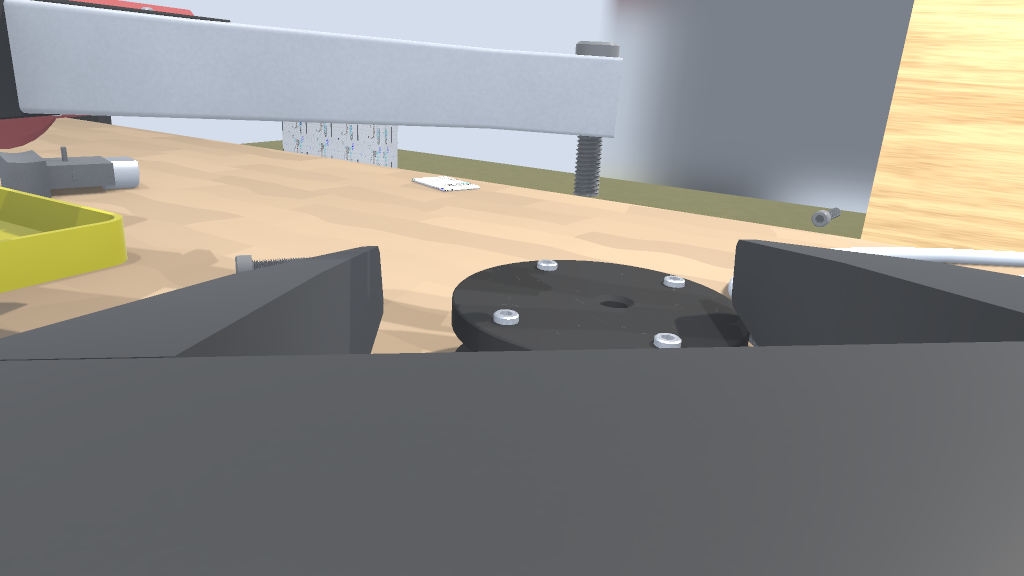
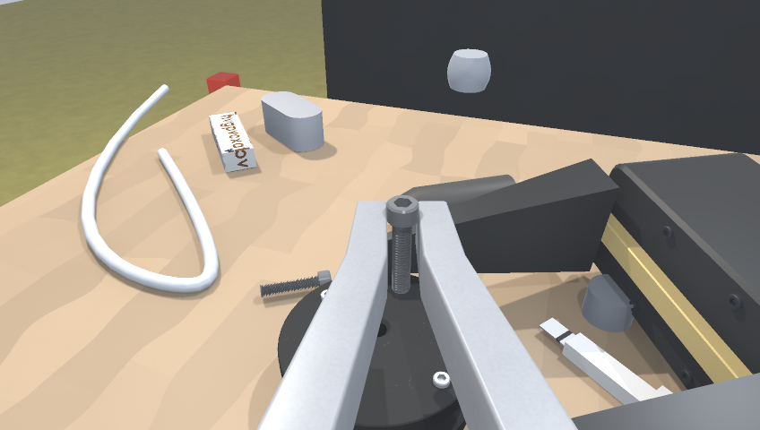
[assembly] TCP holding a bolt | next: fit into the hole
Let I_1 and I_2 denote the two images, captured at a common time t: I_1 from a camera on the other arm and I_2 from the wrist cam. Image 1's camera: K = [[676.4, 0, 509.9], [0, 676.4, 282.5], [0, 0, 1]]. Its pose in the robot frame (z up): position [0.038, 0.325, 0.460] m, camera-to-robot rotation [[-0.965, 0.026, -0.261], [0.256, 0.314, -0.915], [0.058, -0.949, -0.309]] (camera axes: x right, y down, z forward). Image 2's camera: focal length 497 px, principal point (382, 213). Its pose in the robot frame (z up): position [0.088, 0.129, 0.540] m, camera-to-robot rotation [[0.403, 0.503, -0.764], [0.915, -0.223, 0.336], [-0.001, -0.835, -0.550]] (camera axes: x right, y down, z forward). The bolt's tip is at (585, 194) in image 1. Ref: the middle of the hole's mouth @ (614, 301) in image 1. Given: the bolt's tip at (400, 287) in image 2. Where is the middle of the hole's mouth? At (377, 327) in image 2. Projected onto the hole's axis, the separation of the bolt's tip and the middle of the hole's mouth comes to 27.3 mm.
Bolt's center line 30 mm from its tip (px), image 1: (597, 54)
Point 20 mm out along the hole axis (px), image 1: (623, 222)
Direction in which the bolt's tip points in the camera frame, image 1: [-0.05, 0.95, 0.31]
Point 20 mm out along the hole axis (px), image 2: (376, 285)
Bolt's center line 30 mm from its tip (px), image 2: (402, 209)
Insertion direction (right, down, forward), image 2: [0.00, 0.83, 0.55]
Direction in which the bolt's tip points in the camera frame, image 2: [0.00, 0.83, 0.56]
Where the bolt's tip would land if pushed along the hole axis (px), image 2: (399, 346)
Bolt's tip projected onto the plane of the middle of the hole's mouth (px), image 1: (575, 307)

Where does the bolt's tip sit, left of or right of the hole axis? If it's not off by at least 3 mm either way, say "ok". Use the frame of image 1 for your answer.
Left

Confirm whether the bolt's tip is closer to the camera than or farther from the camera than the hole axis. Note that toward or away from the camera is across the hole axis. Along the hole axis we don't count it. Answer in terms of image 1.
Closer

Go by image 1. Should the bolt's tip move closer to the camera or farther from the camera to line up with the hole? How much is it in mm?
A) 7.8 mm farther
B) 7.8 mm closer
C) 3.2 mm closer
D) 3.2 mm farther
A

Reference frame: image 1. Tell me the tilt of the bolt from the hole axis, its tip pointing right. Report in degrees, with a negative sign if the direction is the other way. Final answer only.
0.7
